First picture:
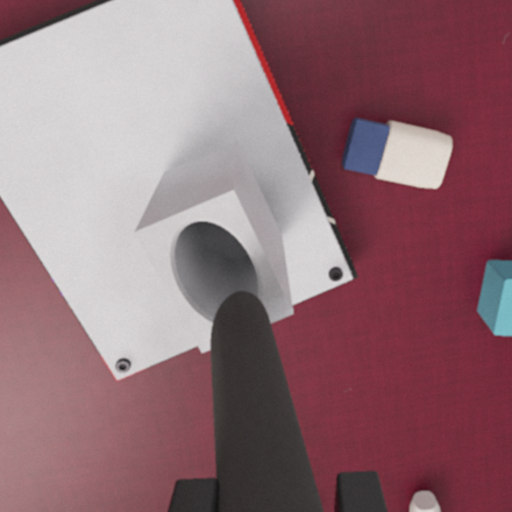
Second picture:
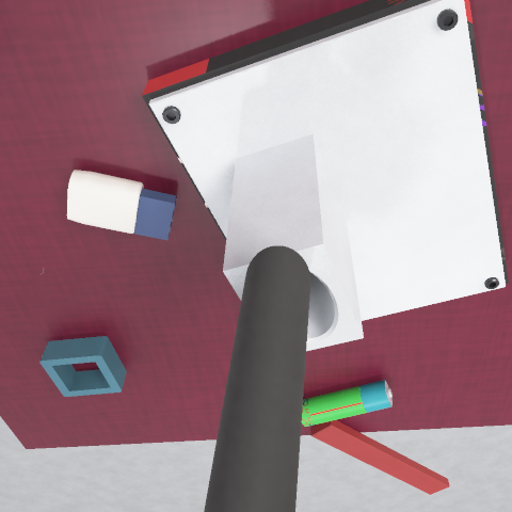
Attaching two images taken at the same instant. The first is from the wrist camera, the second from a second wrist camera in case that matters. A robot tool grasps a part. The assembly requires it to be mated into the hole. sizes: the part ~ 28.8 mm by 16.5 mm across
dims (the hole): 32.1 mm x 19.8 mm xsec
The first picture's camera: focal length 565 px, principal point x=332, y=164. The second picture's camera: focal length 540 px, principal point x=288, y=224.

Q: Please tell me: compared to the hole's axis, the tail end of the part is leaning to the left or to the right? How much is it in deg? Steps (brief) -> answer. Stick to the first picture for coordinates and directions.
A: Leading end at x=241, y=341
50 mm back along its center line: x=262, y=471
If it were straight, that would be at x=238, y=498
The difference has a component of 21.8 px to the right
At about 5.51 px/mm, that's 21.8 / 5.51 = 4.0 mm
Its tail end leans asin(4.0 / 50) = 5° that way, so its leading end points to the left
Final answer: right, 5 degrees
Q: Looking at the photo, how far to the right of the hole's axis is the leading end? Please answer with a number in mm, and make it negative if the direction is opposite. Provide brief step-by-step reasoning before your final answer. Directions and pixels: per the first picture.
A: Leading end at x=241, y=341, hole at x=217, y=274
Gap along the axis ≈ 7.2 mm
Pushed straight in, it lands at x=241, y=327
Its miss has a component of 27.8 px to the right
Scale that way ≈ 3.69 px/mm
Offset = 27.8 / 3.69 = 7.5 mm
Final answer: 7.5
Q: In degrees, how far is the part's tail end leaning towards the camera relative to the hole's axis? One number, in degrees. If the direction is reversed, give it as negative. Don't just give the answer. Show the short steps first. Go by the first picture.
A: Leading end at x=241, y=341
50 mm back along its center line: x=262, y=471
If it were straight, that would be at x=238, y=498
The difference has a component of 24.0 px nearer to the camera
At about 4.44 px/mm, that's 24.0 / 4.44 = 5.4 mm
Its tail end leans asin(5.4 / 50) = 6° that way, so its leading end points further from the camera
Final answer: 6
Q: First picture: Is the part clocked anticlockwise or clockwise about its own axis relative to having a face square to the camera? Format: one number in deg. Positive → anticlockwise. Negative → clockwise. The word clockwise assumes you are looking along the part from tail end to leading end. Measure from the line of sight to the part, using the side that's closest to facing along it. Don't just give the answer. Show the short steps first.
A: Across its leading end, its midline runs from x=210, y=344 to x=272, y=338
Square to the camera, that would run from x=210, y=348 to x=271, y=335
So it's rolled about 8° clockwise
Final answer: -8
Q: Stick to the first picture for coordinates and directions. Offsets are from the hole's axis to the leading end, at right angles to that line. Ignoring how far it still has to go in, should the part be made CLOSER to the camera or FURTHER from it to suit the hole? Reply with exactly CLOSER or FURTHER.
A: CLOSER
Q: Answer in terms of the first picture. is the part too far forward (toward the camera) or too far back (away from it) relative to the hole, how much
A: too far back, 15.9 mm
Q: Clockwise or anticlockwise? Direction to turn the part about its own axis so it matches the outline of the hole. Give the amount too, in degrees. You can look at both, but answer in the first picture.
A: anticlockwise, 24 degrees
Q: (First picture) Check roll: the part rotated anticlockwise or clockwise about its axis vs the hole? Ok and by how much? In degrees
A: clockwise, 24 degrees
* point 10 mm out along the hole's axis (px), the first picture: x=215, y=292
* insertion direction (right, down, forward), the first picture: [-0.14, -0.28, 0.95]
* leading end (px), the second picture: x=277, y=283
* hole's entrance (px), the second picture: x=297, y=306
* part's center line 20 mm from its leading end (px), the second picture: x=269, y=353
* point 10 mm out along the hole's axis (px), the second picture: x=298, y=335
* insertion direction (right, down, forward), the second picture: [-0.01, -0.64, 0.77]
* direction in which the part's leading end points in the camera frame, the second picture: [0.08, -0.71, 0.70]
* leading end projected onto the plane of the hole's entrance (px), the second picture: x=278, y=263
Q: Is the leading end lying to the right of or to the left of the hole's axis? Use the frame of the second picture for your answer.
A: left
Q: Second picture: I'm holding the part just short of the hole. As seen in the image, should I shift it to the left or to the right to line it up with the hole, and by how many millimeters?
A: To the right, 5.1 mm
